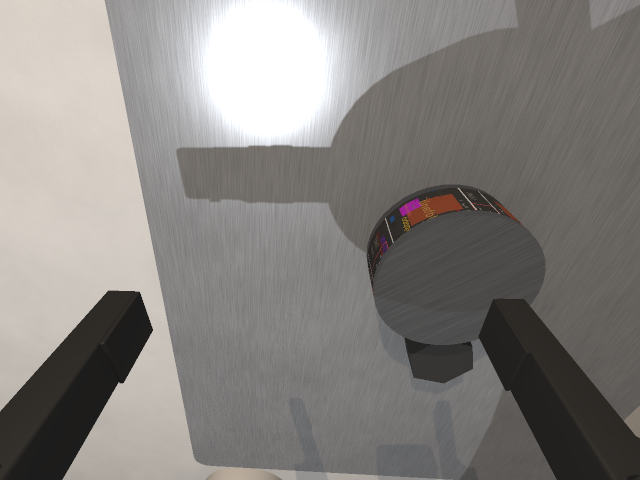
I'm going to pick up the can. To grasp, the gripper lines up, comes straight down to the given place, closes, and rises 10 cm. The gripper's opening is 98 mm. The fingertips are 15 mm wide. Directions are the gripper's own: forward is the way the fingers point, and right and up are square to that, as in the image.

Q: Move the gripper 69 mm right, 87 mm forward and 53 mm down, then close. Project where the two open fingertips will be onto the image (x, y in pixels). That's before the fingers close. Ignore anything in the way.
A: (351, 274) and (516, 277)

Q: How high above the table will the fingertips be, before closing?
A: 10 mm

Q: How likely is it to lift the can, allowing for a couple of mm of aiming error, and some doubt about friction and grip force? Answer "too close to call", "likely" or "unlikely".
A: likely
